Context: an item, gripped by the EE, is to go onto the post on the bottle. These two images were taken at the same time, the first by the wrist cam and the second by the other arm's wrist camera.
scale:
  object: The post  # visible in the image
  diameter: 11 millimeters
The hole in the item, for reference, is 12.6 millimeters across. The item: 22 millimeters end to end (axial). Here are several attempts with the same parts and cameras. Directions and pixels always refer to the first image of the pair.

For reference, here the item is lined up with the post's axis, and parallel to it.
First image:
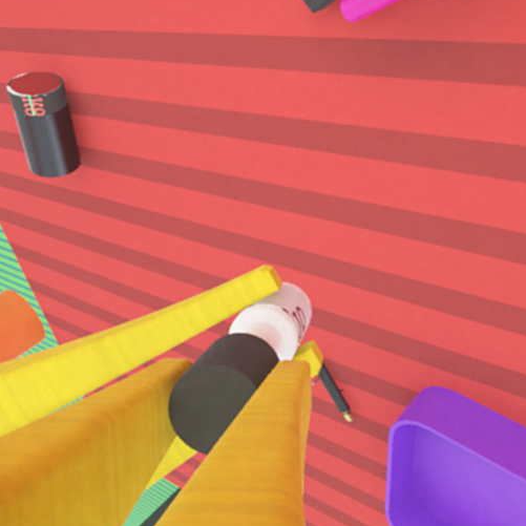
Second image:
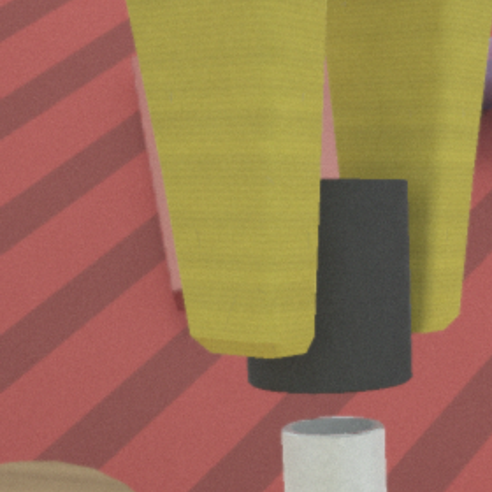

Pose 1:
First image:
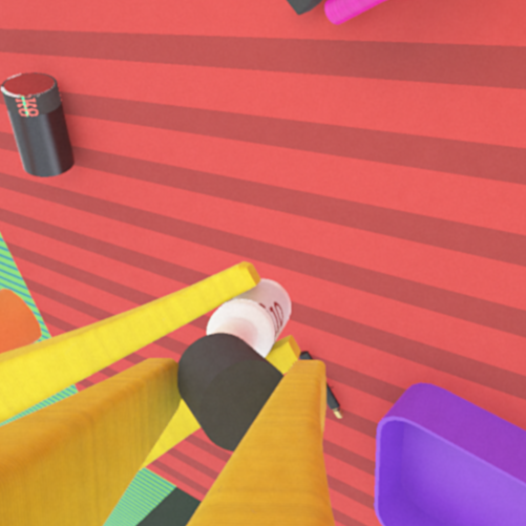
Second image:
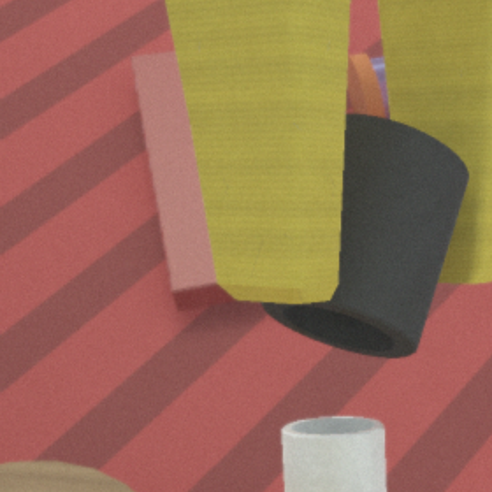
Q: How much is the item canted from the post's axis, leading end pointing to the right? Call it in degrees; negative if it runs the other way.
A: -29
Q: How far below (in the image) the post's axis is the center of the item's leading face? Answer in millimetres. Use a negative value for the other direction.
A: 0
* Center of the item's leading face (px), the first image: x=216, y=372
